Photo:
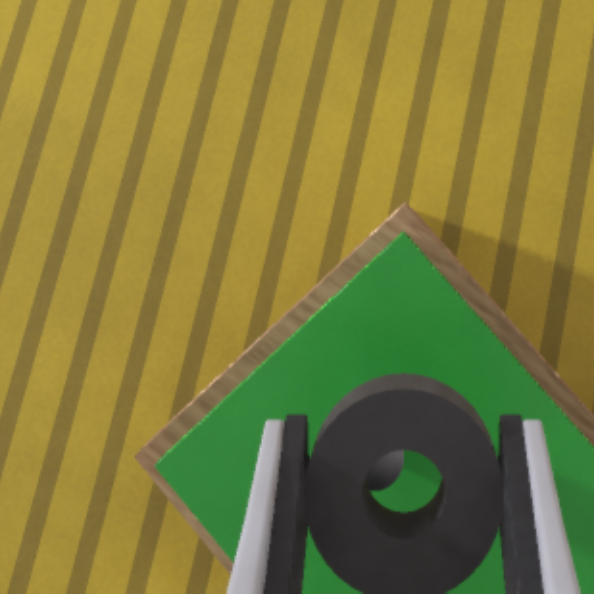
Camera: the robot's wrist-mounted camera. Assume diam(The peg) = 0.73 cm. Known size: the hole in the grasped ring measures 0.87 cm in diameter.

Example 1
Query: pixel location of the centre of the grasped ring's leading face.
[403, 470]
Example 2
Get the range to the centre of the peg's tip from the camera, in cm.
16.4 cm
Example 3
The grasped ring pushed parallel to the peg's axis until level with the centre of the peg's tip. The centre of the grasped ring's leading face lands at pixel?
[403, 455]
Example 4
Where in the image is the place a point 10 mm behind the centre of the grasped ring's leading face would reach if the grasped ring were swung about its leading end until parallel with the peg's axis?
[403, 494]
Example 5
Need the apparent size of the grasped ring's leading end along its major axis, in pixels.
198
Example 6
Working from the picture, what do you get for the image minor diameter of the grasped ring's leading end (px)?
184
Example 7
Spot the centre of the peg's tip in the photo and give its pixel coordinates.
[372, 458]
